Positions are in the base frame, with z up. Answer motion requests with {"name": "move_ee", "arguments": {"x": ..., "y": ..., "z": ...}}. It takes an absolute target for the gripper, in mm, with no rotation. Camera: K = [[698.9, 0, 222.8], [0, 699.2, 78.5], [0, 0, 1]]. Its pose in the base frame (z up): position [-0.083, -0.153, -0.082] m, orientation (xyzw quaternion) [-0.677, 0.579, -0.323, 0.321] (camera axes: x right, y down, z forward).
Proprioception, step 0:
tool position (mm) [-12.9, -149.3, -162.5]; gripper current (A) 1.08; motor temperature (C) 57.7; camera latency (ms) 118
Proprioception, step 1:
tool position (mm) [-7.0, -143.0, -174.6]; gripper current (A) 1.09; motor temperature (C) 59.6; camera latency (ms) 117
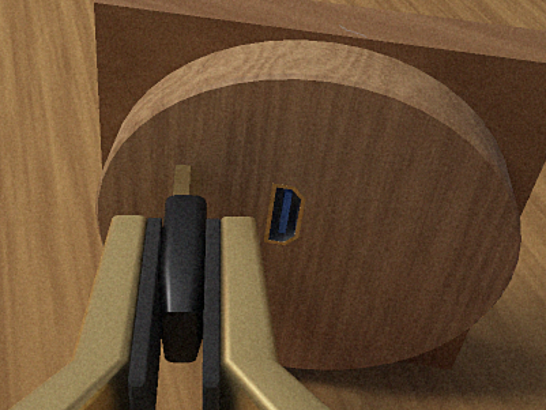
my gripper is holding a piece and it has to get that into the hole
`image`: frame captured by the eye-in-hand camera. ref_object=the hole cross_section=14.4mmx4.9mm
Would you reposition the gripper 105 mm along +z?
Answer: {"name": "move_ee", "arguments": {"x": -7.0, "y": -143.0, "z": -69.6}}

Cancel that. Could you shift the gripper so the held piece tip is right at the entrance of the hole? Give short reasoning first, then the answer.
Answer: Now at [-7.0, -143.0, -174.6]
Move by [2.8, -18.4, -5.4]
x: -7.0 + 2.8 = -4.2
y: -143.0 - 18.4 = -161.4
z: -174.6 - 5.4 = -180.0
Answer: {"name": "move_ee", "arguments": {"x": -4.2, "y": -161.4, "z": -180.0}}
